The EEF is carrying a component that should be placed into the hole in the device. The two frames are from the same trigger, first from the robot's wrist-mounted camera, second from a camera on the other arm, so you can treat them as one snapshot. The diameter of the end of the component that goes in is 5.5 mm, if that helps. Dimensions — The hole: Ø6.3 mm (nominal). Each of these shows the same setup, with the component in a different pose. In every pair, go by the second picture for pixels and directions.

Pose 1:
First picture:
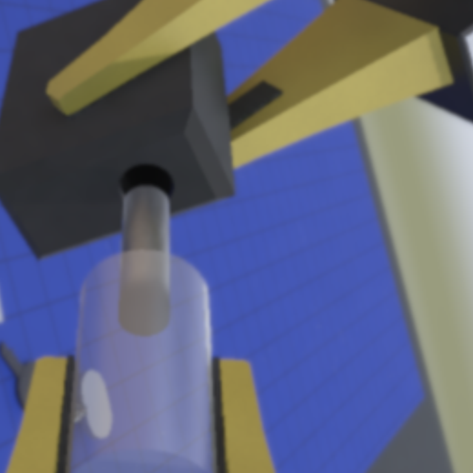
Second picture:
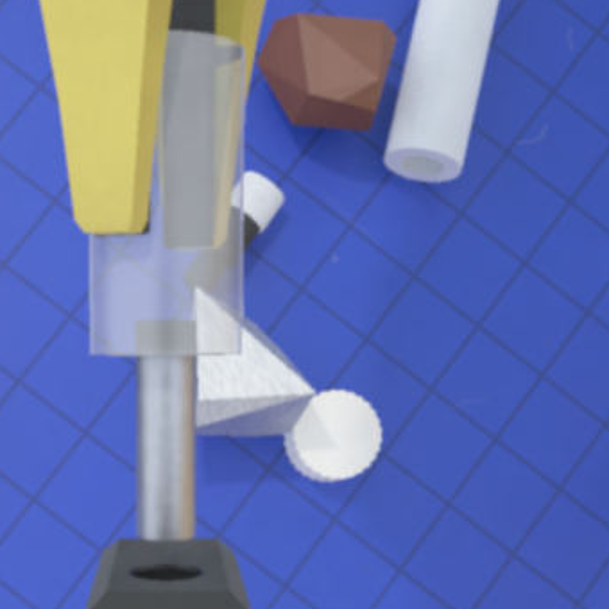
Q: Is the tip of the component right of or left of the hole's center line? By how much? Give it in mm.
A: 0.0 mm
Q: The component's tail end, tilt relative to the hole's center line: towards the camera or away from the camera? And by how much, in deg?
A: 0°
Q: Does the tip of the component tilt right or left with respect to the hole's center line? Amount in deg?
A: 0°

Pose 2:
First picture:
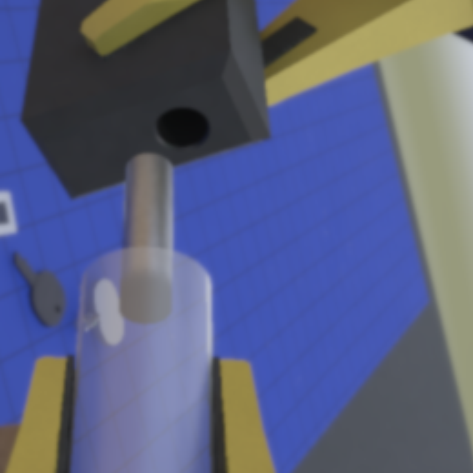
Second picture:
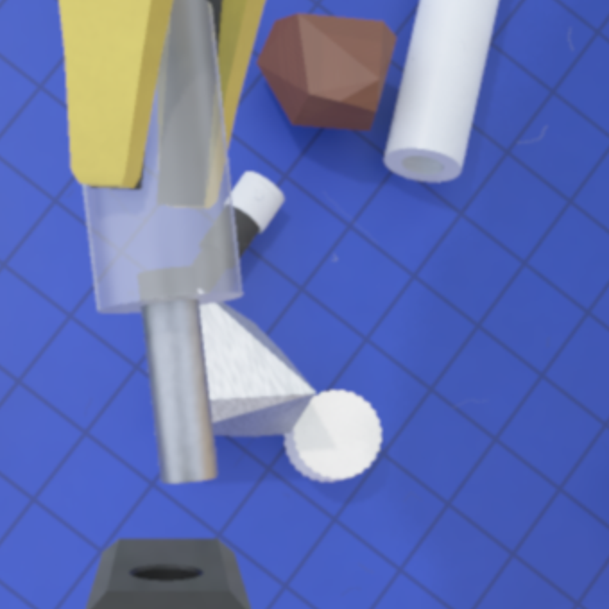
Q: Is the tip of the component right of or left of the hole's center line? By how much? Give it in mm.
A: 2.2 mm right
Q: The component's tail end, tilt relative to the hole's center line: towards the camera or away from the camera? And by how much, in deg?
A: 3° away
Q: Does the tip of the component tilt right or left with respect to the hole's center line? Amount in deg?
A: 7° right

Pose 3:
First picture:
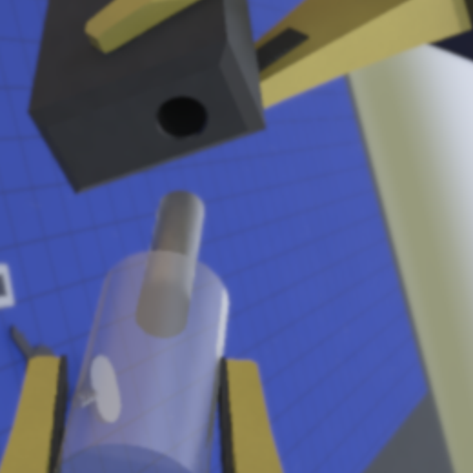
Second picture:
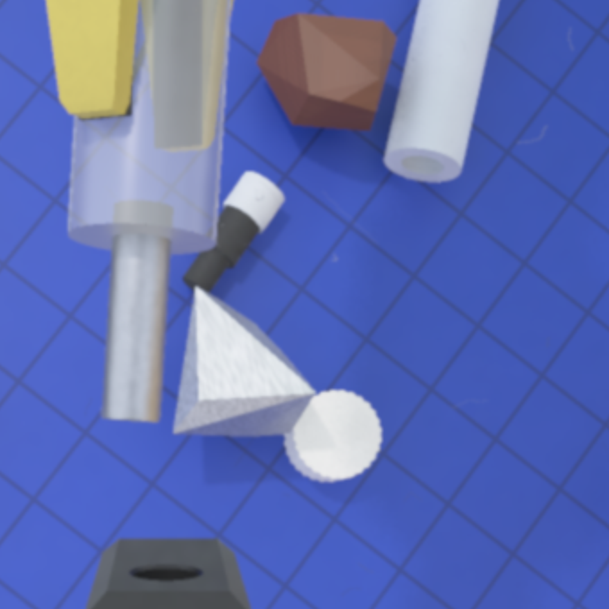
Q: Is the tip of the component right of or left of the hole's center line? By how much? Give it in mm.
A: 3.2 mm left
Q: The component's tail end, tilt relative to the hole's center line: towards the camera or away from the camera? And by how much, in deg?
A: 6° away
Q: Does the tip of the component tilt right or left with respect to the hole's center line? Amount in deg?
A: 4° left

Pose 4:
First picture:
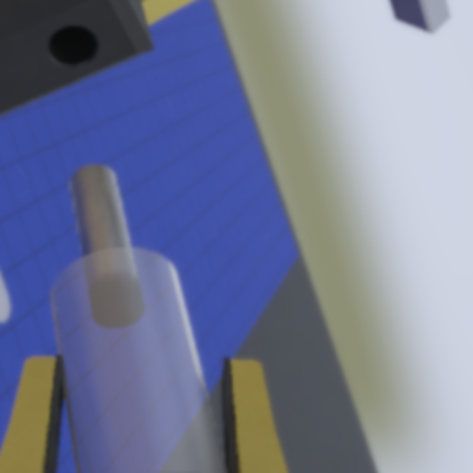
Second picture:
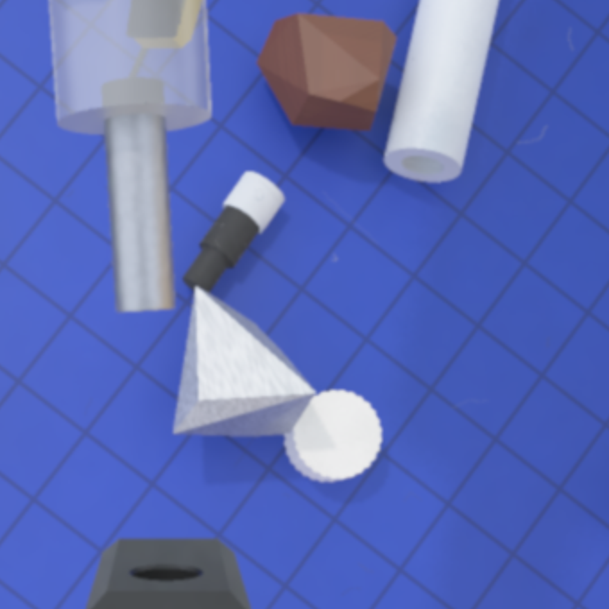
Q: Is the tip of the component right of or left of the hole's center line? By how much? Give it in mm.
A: 1.8 mm left
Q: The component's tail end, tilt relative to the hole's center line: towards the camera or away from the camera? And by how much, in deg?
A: 0°
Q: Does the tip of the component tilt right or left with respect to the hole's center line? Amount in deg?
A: 3° right

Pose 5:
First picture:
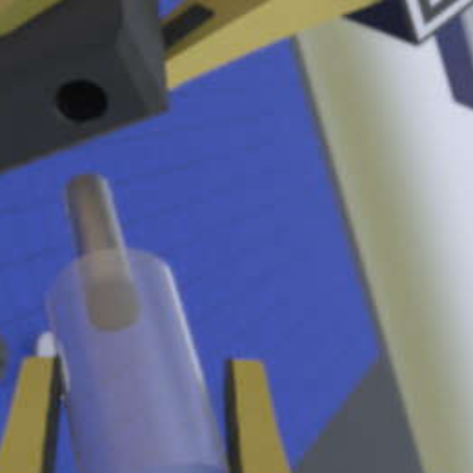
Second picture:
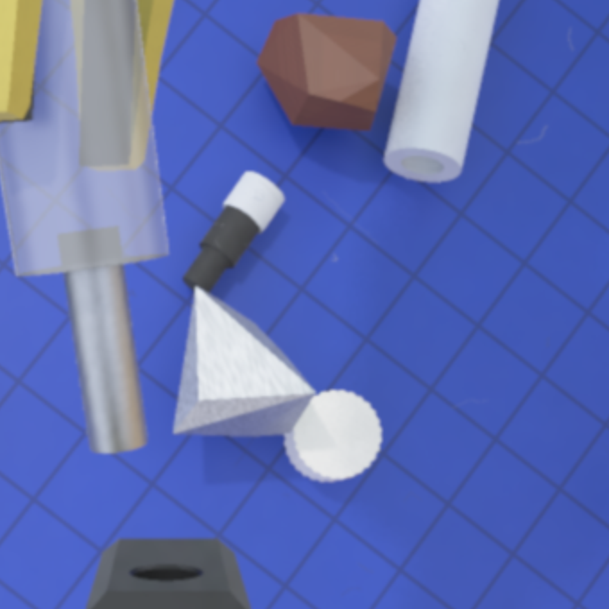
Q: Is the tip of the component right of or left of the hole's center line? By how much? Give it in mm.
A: 4.3 mm left
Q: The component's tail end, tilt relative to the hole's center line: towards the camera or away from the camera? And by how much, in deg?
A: 7° towards
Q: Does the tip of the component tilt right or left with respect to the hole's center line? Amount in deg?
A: 8° right
